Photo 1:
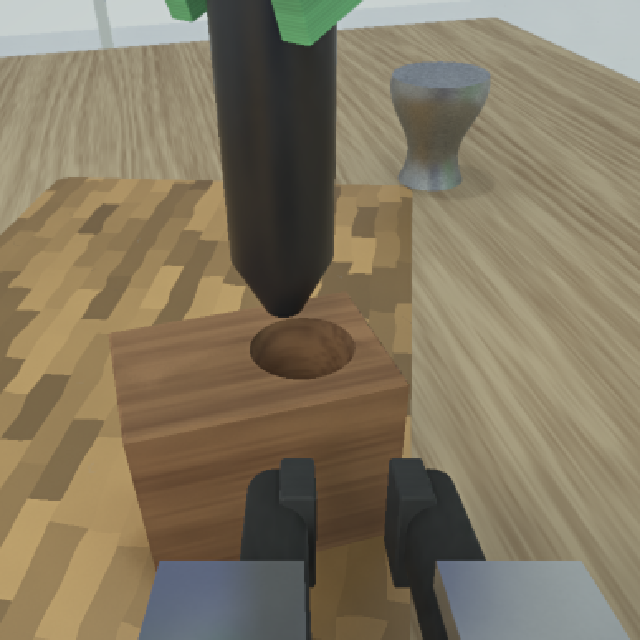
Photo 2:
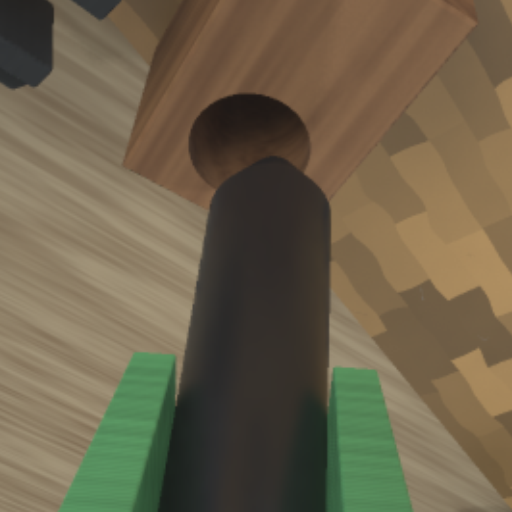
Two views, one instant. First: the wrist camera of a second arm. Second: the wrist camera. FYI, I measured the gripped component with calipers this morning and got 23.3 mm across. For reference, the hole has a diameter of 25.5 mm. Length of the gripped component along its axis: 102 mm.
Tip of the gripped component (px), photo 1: [284, 307]
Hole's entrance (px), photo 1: [302, 346]
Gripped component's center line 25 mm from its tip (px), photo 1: [280, 207]
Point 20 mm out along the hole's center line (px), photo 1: [300, 273]
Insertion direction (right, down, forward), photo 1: [0.03, 0.77, 0.64]
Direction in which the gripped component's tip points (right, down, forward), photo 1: [0.03, 0.77, 0.64]
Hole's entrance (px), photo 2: [249, 148]
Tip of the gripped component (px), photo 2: [273, 175]
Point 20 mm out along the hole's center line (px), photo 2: [241, 207]
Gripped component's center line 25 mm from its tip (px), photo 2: [266, 255]
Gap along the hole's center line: 9.0 mm
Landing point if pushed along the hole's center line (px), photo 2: [275, 149]
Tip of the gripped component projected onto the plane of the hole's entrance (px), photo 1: [285, 338]
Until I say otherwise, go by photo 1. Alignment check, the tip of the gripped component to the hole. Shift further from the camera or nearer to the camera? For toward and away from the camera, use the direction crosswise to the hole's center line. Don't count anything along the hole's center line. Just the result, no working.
Nearer
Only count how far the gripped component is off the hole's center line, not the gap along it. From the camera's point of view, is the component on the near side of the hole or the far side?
The far side.
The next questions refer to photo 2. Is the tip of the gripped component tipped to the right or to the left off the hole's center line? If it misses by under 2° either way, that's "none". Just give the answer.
none
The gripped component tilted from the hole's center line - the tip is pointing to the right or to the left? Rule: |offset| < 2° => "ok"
ok
